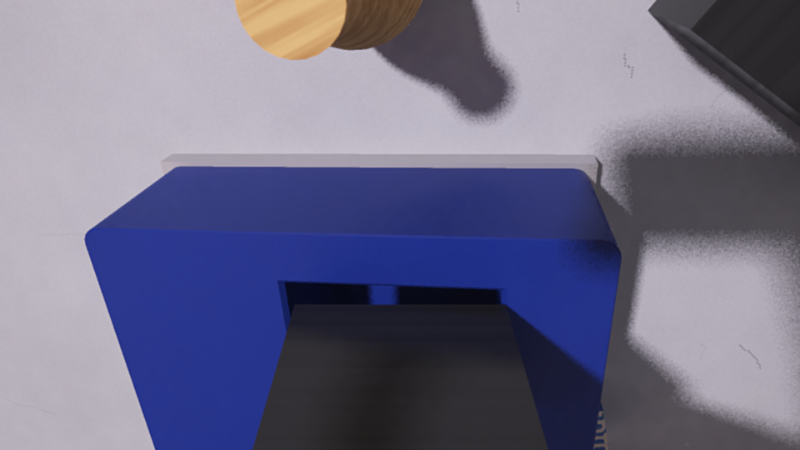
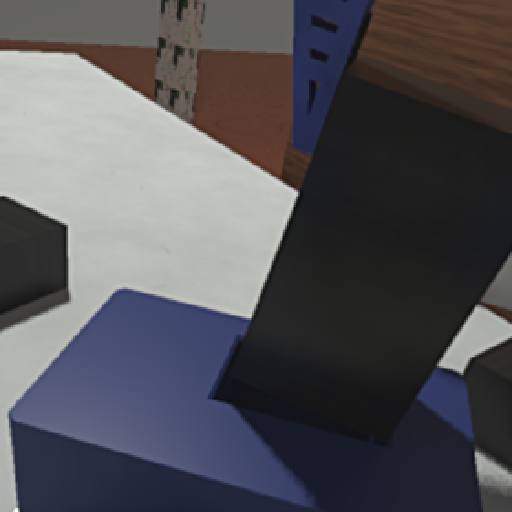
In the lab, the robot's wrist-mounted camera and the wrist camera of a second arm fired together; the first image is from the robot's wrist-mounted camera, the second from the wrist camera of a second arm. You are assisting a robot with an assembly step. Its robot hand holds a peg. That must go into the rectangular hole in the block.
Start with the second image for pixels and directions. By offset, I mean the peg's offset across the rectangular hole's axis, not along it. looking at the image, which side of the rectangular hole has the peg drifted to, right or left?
right
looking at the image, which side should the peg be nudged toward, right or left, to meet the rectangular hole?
left
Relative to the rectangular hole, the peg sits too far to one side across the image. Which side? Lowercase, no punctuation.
right
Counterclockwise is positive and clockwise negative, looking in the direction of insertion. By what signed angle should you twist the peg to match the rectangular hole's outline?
+3°
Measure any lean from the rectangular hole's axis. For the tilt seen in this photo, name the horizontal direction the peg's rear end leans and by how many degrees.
Right, 8°
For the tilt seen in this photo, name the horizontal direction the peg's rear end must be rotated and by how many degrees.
Left, 8°
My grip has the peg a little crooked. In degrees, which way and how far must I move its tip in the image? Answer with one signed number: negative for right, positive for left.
-8°
